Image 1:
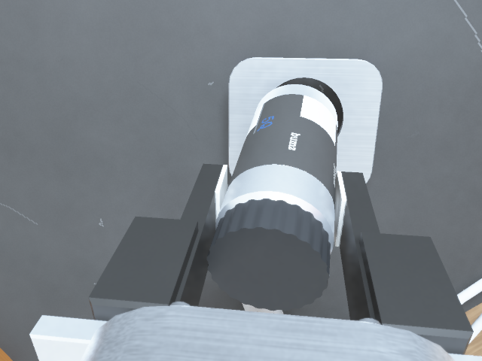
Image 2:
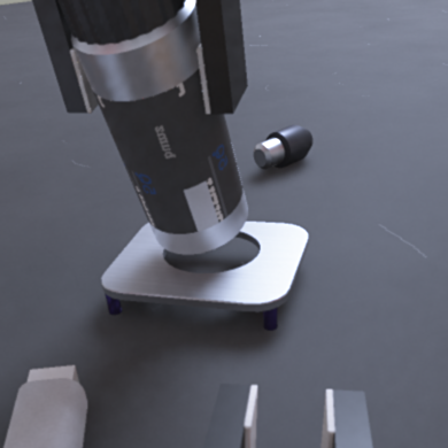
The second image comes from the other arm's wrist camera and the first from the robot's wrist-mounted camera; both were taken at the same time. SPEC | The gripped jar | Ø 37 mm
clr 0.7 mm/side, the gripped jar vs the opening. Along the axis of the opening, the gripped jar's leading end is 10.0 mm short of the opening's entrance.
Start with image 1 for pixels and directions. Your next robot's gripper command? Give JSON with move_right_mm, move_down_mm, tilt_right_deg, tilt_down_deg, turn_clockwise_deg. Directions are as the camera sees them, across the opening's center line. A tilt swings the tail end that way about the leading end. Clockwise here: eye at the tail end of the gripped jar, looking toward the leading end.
{"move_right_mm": 3.4, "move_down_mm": 1.1, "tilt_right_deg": 6, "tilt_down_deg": -18, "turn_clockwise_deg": 0}
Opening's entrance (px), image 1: [302, 118]
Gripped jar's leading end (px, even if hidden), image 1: [295, 120]
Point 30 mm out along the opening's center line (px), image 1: [305, 133]
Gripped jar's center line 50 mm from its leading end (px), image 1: [282, 188]
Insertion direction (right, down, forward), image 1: [0.09, -0.33, 0.94]
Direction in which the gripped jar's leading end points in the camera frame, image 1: [0.20, -0.60, 0.78]
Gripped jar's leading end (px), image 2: [202, 223]
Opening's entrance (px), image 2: [211, 249]
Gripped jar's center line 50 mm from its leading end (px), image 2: [160, 101]
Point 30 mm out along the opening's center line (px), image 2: [205, 172]
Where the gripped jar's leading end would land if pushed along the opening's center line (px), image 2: [204, 247]
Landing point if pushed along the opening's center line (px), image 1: [295, 116]
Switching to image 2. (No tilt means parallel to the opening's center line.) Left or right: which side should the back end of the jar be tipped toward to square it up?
Right
